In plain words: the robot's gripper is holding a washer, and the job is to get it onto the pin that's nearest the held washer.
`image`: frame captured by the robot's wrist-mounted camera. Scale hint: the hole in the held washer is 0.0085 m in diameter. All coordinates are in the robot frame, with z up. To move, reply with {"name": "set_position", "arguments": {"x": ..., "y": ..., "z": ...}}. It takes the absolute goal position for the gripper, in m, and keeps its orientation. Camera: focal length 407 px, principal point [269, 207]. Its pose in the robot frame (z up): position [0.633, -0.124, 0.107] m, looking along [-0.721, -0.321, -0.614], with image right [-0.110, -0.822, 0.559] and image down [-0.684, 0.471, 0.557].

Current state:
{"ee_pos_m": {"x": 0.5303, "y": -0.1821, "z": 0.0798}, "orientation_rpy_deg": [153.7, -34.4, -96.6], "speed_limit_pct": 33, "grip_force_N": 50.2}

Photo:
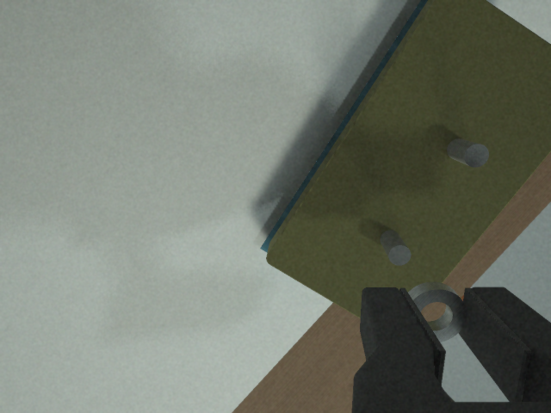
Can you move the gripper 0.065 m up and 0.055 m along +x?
{"name": "set_position", "arguments": {"x": 0.5853, "y": -0.1821, "z": 0.1448}}
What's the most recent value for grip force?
50.2 N
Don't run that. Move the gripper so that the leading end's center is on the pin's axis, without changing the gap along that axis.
{"name": "set_position", "arguments": {"x": 0.5302, "y": -0.1823, "z": 0.0800}}
